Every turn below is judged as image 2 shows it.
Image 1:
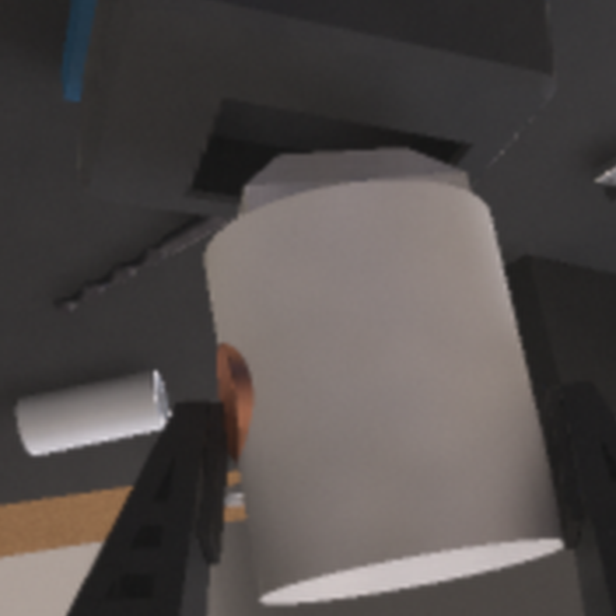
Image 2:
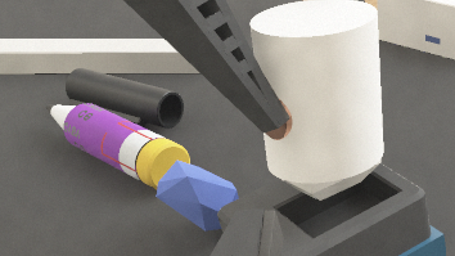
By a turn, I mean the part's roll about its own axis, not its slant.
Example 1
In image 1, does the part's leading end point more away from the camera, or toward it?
away

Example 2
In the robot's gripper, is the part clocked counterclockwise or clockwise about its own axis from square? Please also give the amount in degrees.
14° clockwise
